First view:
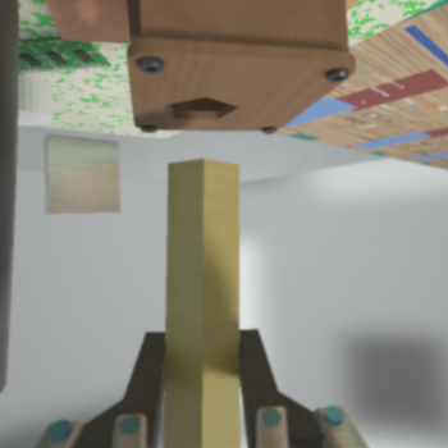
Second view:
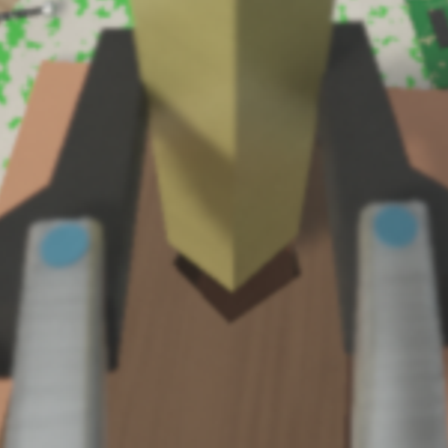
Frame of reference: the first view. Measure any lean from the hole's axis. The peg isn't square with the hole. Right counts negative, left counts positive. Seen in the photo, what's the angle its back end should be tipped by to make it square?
-3°
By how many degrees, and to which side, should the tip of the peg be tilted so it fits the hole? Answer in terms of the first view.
3° to the left
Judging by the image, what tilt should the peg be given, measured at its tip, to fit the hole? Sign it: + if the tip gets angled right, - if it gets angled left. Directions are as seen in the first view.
-3°
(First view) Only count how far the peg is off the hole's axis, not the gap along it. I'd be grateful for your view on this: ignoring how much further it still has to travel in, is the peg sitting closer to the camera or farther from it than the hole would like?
closer
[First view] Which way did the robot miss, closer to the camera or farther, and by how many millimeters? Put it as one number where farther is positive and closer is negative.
-0.9 mm
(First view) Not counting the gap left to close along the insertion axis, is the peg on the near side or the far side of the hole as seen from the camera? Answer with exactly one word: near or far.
near
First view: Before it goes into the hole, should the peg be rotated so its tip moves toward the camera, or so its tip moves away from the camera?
It should be rotated so its tip moves toward the camera.
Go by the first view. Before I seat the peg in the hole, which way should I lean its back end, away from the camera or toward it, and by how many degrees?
Away from the camera, by 2 degrees.
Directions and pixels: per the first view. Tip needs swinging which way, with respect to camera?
Toward the camera.
